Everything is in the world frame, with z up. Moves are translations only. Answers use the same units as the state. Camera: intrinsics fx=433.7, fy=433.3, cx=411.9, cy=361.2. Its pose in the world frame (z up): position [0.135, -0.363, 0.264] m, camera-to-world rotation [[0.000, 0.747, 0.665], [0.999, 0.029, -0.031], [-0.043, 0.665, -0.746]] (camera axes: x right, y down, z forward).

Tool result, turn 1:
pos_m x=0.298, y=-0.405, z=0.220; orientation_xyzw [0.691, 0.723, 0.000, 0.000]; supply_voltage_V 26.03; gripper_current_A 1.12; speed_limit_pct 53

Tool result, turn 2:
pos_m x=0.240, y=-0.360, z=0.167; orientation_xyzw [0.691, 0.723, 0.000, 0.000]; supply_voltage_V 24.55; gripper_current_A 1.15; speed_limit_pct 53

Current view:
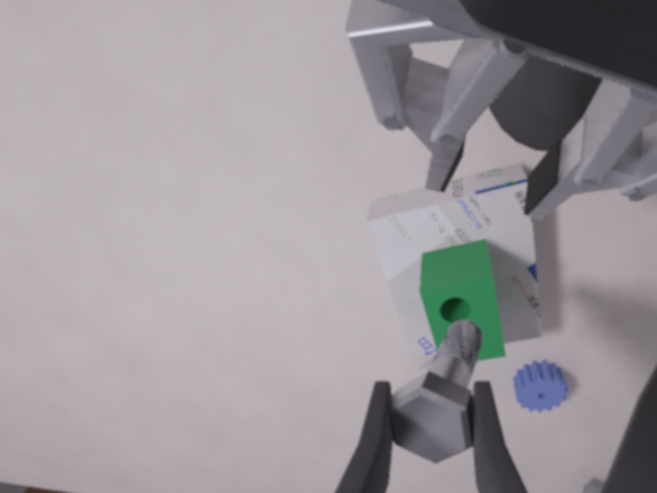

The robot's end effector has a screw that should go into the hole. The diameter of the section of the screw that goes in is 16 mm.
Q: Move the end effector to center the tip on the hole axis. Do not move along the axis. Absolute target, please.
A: x=0.257, y=-0.362, z=0.167

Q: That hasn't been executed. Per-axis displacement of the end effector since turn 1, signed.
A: x=-0.058, y=0.045, z=-0.053
